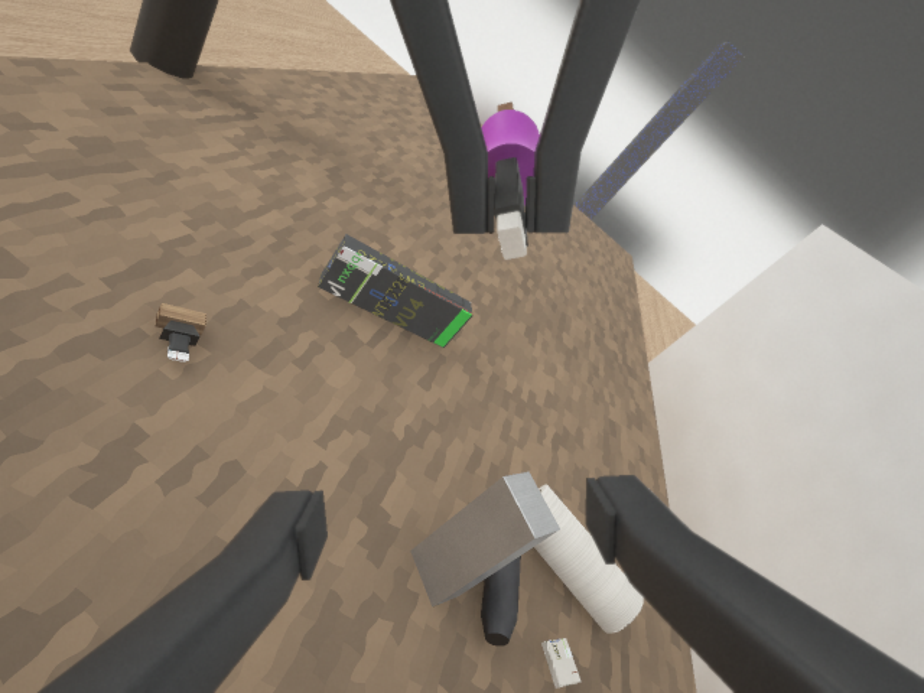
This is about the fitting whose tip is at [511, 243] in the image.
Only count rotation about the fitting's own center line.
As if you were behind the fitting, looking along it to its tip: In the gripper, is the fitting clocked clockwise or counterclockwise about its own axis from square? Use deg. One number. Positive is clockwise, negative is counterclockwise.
13
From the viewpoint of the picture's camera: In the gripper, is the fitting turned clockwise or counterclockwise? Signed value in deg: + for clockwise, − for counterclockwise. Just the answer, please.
-13
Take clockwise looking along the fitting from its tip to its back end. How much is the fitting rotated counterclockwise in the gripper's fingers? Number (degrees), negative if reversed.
13
